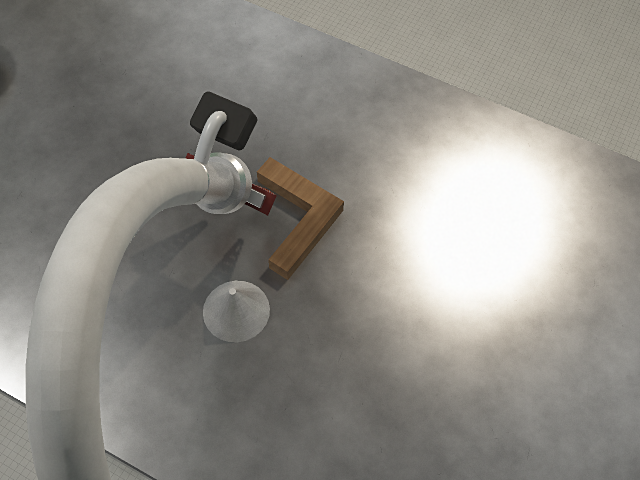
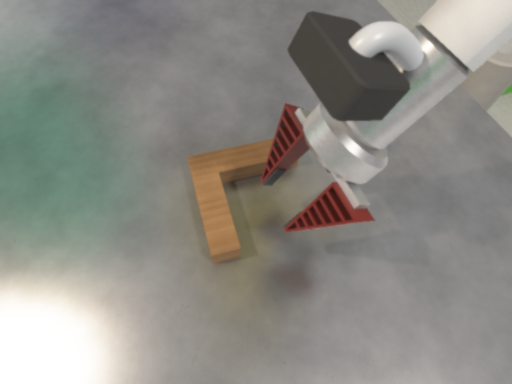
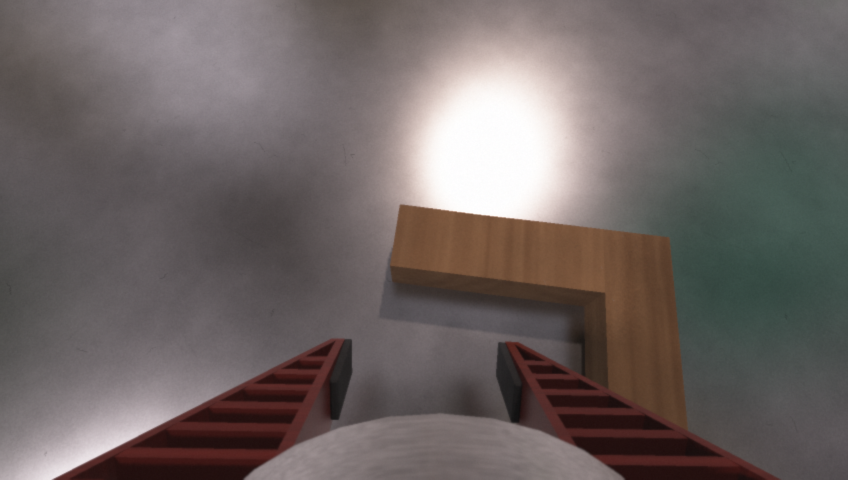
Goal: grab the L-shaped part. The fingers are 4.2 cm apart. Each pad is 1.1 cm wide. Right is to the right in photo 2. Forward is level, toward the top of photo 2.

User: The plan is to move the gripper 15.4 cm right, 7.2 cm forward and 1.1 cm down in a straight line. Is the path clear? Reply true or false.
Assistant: true
